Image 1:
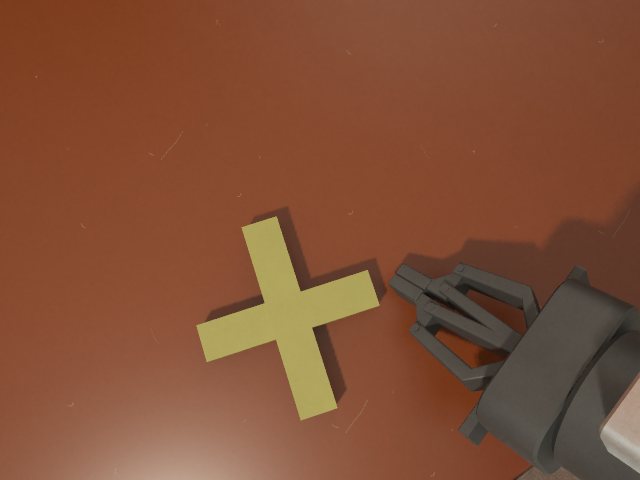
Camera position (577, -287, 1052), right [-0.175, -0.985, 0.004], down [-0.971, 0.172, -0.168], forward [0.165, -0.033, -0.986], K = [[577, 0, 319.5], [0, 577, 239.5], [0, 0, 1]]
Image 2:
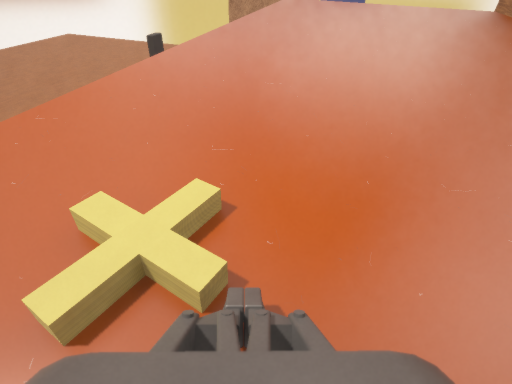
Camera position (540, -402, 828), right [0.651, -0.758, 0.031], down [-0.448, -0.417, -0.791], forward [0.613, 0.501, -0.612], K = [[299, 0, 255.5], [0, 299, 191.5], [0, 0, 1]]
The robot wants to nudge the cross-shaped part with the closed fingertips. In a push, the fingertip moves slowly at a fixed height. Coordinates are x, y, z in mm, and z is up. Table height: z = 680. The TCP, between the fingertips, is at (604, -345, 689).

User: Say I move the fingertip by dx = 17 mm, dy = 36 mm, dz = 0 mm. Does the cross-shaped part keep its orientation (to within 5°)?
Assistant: No.
